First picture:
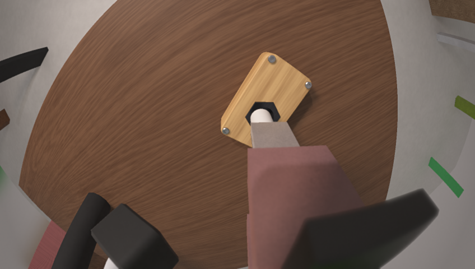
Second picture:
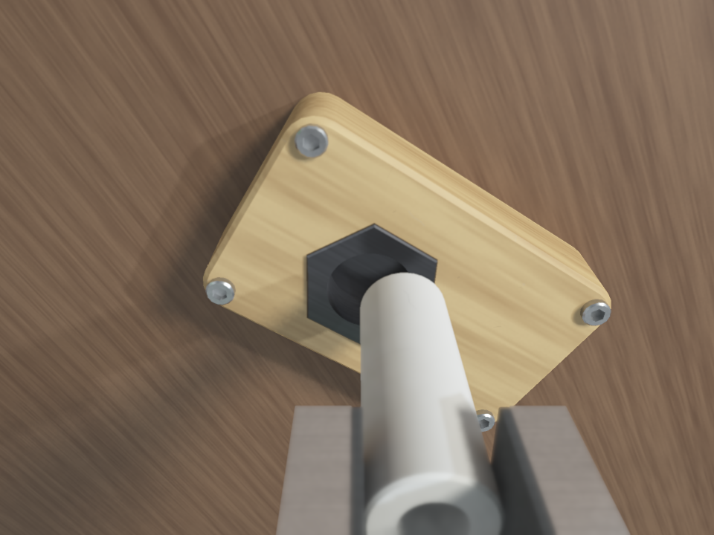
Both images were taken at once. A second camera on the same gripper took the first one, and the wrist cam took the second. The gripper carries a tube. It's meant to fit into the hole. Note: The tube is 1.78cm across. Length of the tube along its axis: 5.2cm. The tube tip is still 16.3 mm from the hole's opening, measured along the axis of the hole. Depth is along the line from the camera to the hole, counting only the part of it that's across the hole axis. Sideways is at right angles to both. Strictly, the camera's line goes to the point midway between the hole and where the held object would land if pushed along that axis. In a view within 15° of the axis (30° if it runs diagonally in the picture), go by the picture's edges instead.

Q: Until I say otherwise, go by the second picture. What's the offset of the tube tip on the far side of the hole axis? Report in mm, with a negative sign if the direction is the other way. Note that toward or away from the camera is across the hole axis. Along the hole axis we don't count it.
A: -5.3

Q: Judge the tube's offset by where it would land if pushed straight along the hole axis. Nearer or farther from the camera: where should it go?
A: farther

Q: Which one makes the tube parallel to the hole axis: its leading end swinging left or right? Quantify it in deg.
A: 0.7 degrees right

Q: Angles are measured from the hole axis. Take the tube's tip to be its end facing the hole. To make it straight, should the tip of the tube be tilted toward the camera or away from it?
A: The tip should be tilted 3.9° toward the camera.

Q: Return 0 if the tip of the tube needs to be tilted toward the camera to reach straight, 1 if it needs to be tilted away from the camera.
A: 0
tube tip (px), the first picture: (260, 118)
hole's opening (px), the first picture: (263, 117)
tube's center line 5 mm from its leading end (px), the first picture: (261, 121)
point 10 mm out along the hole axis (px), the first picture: (265, 121)
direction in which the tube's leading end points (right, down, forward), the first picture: [0.00, -0.50, 0.87]
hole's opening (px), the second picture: (370, 291)
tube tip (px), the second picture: (402, 310)
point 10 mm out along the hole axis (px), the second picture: (370, 315)
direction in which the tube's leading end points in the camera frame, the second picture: [0.00, -0.45, 0.89]
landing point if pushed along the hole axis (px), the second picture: (398, 270)
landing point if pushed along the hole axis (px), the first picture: (257, 111)

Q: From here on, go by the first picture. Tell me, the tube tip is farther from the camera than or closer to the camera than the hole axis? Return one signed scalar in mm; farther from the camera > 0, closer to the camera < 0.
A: -8.3

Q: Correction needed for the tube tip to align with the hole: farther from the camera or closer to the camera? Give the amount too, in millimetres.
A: 8.3 mm farther
